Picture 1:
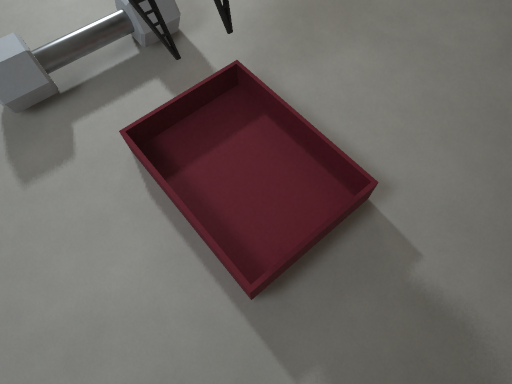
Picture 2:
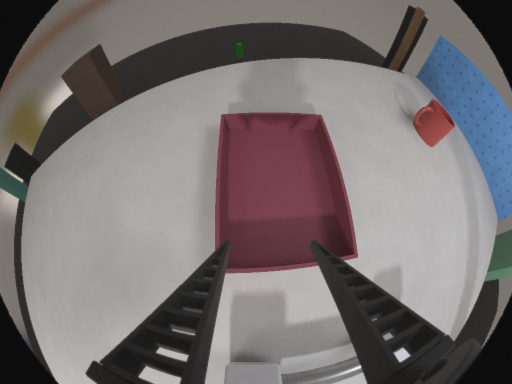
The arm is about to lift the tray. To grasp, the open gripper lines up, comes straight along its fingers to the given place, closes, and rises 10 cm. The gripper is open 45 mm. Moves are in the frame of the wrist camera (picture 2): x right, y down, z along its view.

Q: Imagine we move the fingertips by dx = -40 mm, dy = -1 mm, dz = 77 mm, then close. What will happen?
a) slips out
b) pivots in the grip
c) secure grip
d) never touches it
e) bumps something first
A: c

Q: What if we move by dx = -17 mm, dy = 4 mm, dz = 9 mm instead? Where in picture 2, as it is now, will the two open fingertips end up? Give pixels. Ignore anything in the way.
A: (205, 244) and (278, 246)

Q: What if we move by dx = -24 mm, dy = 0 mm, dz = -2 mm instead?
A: (187, 242) and (268, 246)

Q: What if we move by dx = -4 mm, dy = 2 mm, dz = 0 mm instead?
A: (223, 247) and (303, 248)

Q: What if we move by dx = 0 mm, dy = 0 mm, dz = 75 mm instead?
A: (241, 221) and (287, 221)

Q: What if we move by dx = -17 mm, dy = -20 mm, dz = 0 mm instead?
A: (200, 207) and (282, 209)

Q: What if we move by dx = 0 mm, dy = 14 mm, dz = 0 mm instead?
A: (231, 266) and (308, 265)

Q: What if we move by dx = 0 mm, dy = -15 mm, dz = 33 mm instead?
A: (236, 210) and (297, 211)
